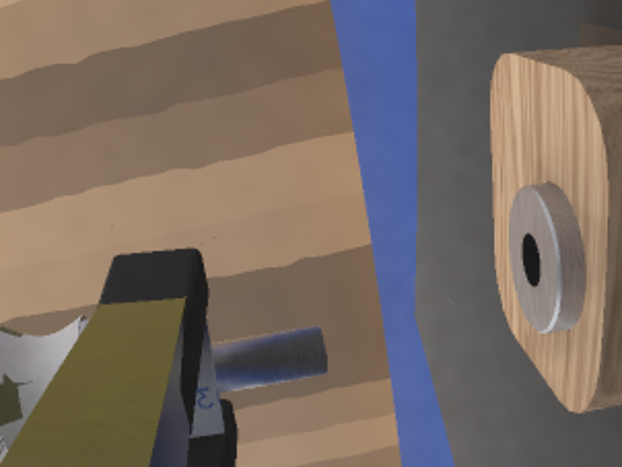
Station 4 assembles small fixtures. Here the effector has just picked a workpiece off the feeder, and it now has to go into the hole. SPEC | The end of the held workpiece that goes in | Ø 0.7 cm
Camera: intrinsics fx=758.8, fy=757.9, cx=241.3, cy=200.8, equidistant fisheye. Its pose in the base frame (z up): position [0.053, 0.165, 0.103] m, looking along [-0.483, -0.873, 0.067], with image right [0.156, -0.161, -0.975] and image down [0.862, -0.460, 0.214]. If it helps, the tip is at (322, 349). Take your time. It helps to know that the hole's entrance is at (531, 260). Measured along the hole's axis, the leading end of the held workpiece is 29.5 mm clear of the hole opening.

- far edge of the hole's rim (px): (522, 262)
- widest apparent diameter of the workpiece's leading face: 50 px
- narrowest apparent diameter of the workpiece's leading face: 8 px
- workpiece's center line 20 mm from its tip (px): (179, 373)
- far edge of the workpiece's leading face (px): (318, 349)
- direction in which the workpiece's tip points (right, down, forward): [0.99, -0.15, 0.08]
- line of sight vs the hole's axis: 71.1 degrees
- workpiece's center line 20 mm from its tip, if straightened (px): (180, 365)
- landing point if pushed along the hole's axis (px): (524, 321)
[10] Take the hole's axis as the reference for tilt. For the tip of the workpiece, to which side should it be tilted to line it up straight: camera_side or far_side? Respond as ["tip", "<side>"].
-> ["tip", "camera_side"]
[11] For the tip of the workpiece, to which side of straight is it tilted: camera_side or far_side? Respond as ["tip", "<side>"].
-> ["tip", "far_side"]
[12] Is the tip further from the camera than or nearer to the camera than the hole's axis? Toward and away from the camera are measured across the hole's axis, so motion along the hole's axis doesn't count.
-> further
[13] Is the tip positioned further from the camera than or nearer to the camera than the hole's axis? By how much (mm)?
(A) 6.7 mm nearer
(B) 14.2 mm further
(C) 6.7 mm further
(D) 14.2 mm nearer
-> C
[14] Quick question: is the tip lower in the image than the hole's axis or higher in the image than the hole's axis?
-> lower
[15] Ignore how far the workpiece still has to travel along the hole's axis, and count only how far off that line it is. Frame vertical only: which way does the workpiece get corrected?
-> Toward the top
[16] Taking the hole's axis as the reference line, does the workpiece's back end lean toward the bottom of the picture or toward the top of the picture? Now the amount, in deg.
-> 3.0 degrees down
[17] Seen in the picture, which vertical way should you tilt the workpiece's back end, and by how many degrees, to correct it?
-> Up, 3.0°
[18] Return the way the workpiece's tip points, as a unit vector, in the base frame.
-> [-0.02, -0.16, -0.99]
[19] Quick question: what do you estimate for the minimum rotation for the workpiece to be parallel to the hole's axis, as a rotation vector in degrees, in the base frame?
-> [5, -5, 1]
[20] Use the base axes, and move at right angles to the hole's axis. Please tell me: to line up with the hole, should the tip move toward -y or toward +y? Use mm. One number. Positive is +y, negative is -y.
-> 9.0
